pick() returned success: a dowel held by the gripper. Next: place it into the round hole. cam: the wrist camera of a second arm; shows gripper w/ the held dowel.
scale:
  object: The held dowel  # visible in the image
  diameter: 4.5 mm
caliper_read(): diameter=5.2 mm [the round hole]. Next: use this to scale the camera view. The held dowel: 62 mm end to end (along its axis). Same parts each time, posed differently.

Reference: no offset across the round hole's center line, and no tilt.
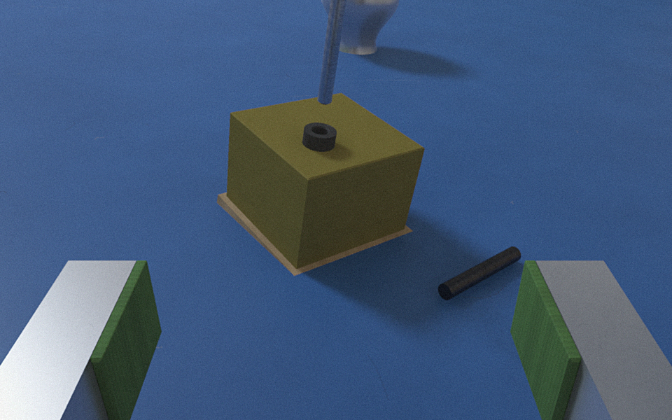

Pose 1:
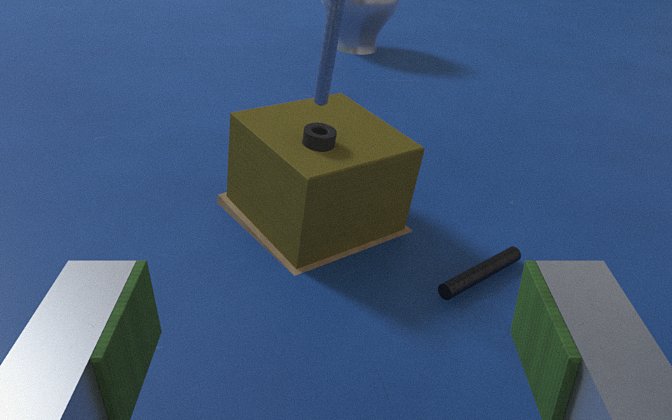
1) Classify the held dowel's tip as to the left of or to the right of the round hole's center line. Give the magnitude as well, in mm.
1.2 mm left

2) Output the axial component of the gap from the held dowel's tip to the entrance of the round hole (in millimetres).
9.3

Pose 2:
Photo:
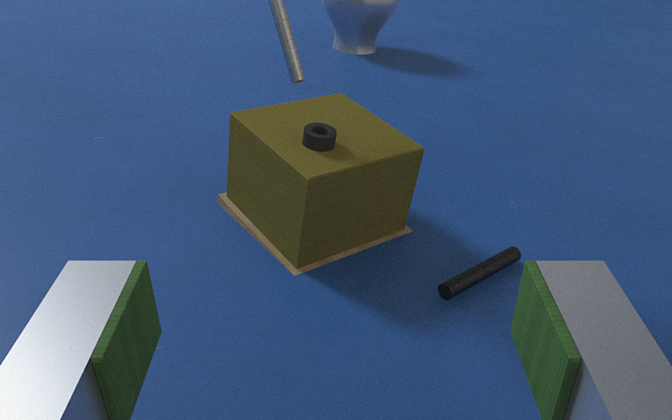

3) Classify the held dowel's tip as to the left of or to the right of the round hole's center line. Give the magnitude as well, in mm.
8.8 mm left

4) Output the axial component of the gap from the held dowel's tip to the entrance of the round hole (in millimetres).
12.1

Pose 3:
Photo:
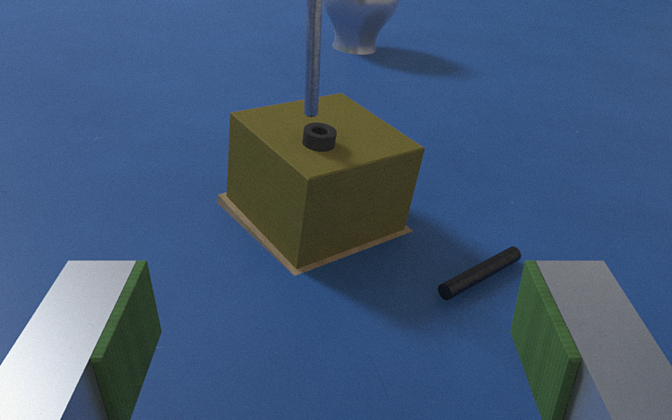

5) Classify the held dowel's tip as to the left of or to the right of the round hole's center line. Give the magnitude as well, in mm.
3.6 mm left

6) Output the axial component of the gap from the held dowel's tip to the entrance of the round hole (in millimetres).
5.3

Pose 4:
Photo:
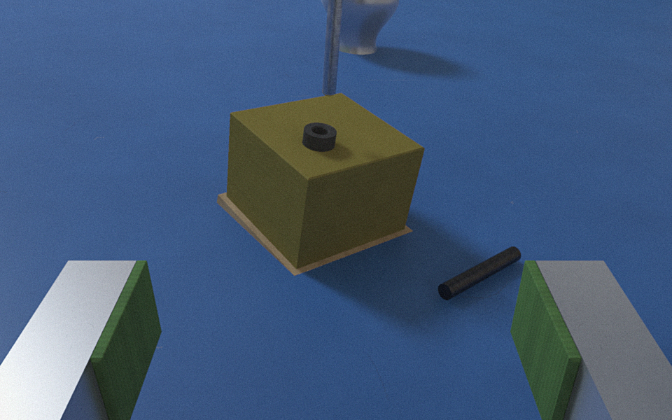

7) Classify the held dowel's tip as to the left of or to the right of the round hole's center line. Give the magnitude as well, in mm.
1.1 mm right

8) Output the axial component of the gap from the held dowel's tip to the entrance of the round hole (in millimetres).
9.1

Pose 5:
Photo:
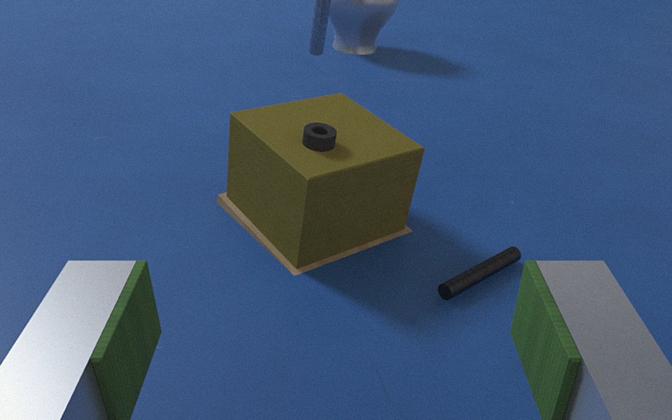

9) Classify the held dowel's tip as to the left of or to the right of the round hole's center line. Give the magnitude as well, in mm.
4.6 mm left

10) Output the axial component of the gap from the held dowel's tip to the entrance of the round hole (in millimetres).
24.3

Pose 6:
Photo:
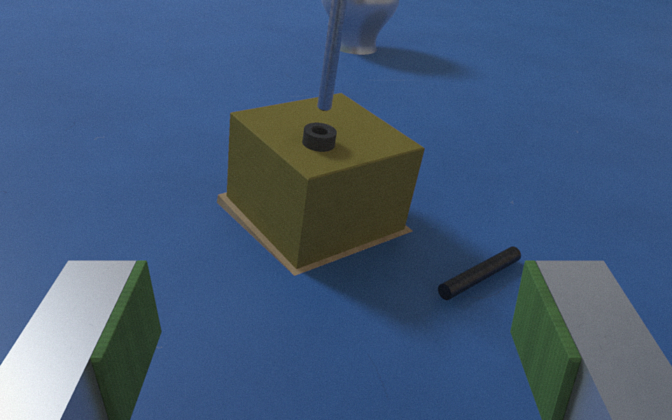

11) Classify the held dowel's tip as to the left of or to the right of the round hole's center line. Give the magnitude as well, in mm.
0.2 mm right

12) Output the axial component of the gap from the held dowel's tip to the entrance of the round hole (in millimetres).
7.5
